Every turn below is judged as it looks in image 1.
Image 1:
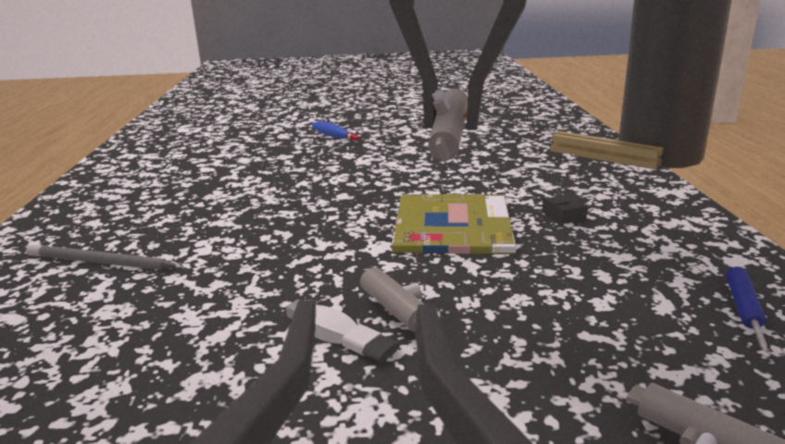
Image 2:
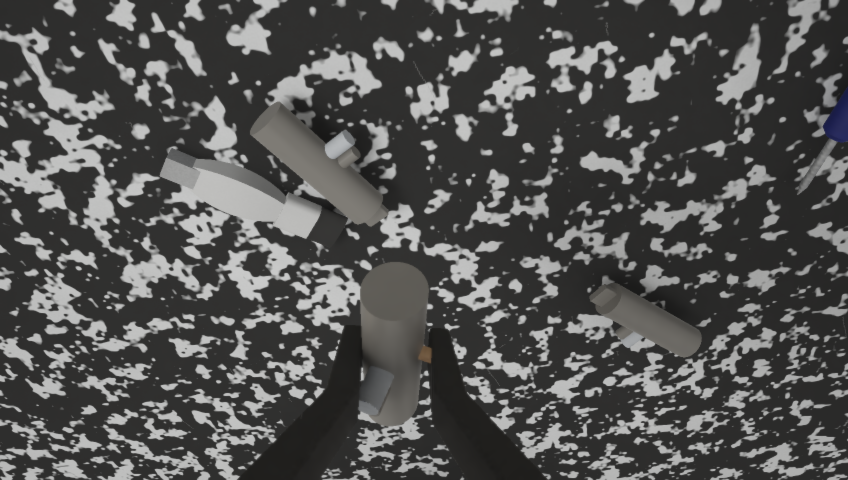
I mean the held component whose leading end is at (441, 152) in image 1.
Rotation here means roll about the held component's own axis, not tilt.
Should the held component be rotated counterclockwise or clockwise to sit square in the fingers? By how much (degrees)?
Clockwise, 21°
